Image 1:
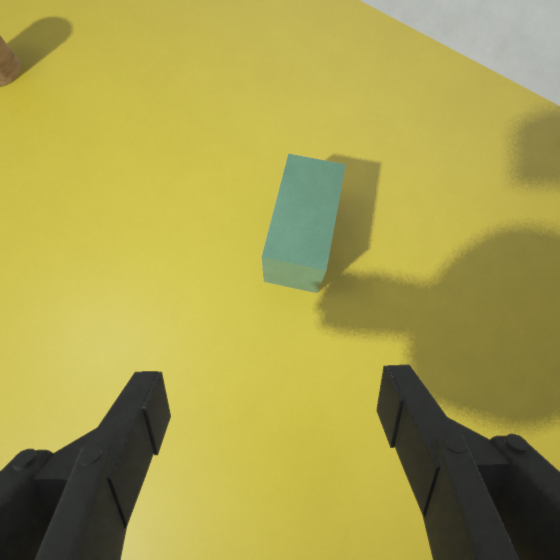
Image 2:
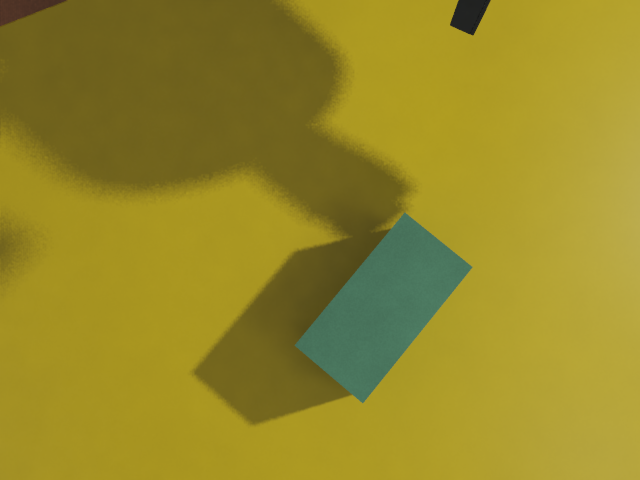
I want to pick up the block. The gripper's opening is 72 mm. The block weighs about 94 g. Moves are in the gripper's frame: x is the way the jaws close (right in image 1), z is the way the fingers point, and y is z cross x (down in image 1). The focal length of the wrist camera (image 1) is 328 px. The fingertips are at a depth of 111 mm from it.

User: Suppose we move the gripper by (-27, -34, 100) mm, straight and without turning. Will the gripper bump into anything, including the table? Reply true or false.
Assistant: true
